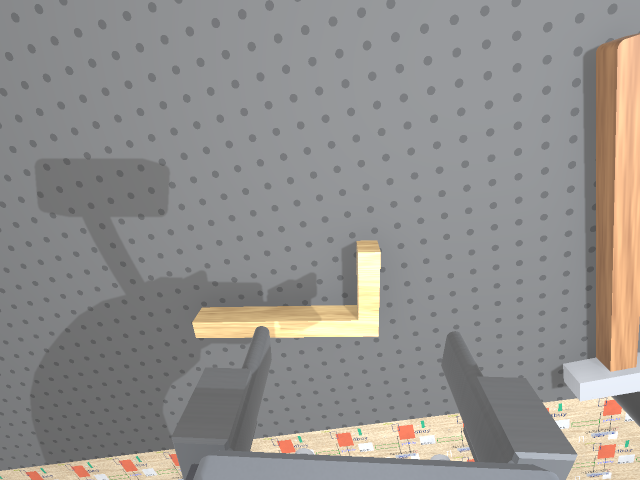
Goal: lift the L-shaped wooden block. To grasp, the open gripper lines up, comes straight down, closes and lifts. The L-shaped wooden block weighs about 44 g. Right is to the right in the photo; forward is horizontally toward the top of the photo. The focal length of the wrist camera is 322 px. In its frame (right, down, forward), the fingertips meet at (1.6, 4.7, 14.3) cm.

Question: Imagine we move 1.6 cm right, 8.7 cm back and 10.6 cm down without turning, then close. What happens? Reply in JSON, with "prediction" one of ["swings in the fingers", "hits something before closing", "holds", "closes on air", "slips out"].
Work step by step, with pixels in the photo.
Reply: Open fingertips: (319, 339) and (409, 341)
Their height above the table: 1.5 cm
Way in: a finger hits the L-shaped wooden block at (317, 335).
Answer: {"prediction": "hits something before closing"}
